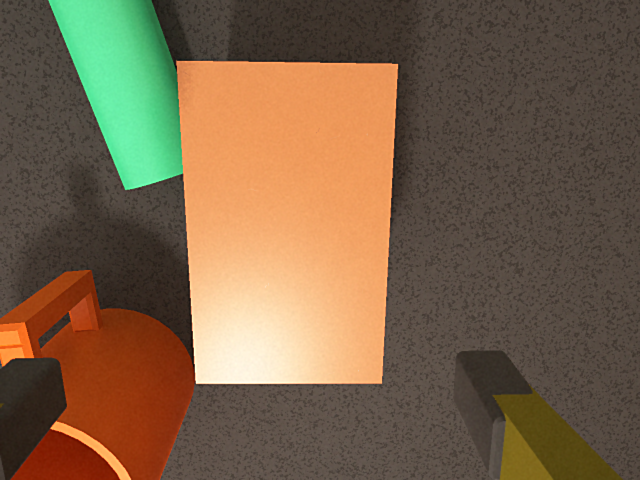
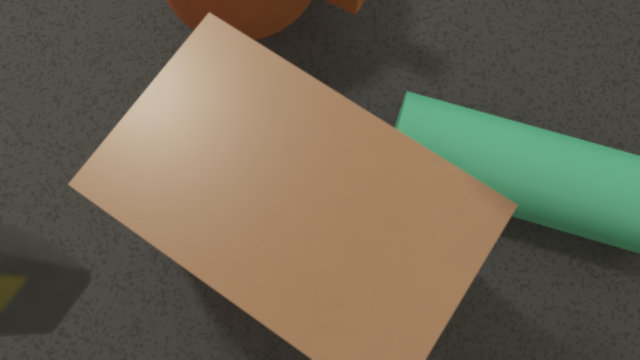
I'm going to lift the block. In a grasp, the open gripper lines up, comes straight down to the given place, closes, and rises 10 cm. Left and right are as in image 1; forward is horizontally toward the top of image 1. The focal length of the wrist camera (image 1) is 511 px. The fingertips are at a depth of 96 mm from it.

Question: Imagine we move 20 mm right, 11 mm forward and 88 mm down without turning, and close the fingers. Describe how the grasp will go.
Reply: A finger hits the block on the way in.

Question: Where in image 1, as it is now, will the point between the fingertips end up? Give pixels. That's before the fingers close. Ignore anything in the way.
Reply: (341, 217)
